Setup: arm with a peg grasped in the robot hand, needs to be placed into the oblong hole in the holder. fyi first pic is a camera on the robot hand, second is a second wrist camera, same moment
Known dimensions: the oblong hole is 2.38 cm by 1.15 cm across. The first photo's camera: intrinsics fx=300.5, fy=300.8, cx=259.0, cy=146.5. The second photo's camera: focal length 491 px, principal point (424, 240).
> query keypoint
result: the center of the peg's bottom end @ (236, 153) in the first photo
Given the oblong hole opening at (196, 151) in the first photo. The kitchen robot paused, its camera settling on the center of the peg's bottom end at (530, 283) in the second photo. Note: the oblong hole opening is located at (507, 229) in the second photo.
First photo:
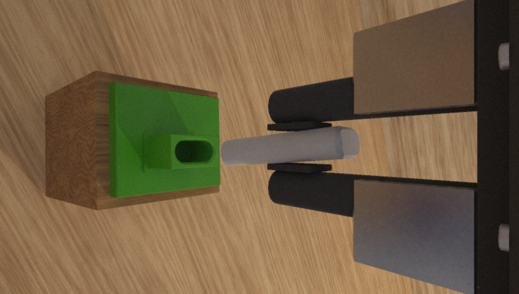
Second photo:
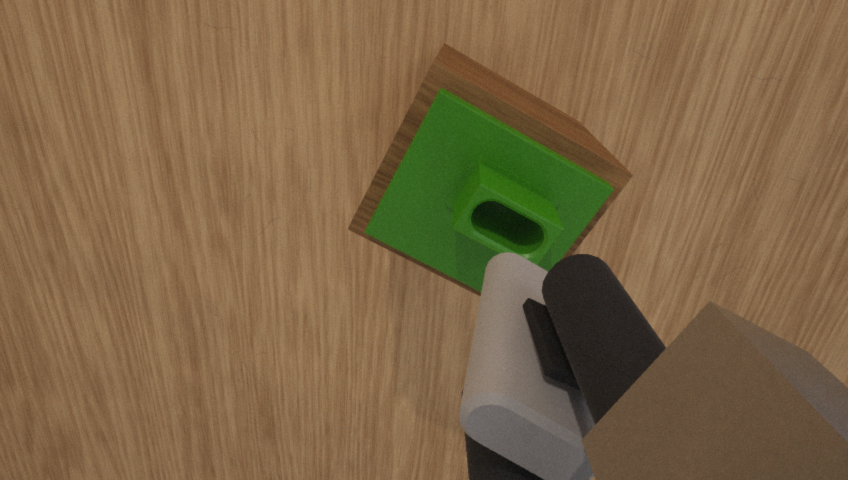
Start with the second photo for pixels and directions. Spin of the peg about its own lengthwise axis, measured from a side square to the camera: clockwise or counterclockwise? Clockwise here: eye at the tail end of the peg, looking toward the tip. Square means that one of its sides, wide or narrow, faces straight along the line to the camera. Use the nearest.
clockwise

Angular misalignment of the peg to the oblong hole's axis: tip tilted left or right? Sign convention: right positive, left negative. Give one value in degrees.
6.6

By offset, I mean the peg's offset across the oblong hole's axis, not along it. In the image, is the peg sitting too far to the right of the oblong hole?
Yes

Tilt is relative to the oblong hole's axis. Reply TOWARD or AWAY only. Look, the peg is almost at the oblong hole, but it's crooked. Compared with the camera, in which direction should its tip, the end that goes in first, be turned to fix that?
TOWARD

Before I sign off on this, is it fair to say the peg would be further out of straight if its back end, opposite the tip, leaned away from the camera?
No
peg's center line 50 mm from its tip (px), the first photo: (350, 142)
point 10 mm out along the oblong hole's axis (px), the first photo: (208, 150)
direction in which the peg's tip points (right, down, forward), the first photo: [-0.82, 0.08, 0.57]
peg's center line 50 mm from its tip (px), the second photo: (529, 445)
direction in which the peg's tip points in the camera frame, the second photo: [0.20, -0.41, 0.89]
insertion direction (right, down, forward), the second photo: [0.08, -0.43, 0.90]
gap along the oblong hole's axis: 32.3 mm
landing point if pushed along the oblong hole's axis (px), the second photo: (517, 229)
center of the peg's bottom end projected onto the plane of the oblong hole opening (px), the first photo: (192, 154)

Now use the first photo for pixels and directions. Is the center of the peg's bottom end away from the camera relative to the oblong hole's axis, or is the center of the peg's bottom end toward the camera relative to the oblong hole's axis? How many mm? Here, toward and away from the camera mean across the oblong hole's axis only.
toward, 2.5 mm

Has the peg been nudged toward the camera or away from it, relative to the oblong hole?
Toward it
